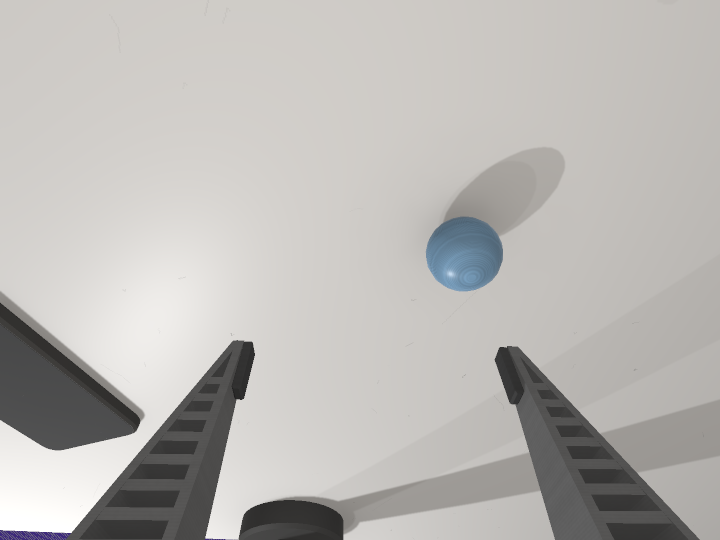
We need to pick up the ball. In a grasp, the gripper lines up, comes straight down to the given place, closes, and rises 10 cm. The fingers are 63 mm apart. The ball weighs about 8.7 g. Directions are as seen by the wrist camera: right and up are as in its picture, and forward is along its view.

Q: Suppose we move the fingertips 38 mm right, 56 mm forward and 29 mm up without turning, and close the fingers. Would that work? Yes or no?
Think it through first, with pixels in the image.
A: Open fingertips: (387, 246) and (543, 251)
Their height above the table: 17 mm
Way in: clear.
The fingers overlap it by 14 mm from their tips.
Width at the pads: 29 mm
Once gripped, the pads press on it about 10° from head-on.
Weight: about 8.7 g
Center of mass: (463, 254), 4 mm horizontally from the middle of where it's gripped
The pads can hold that.
Answer: Yes
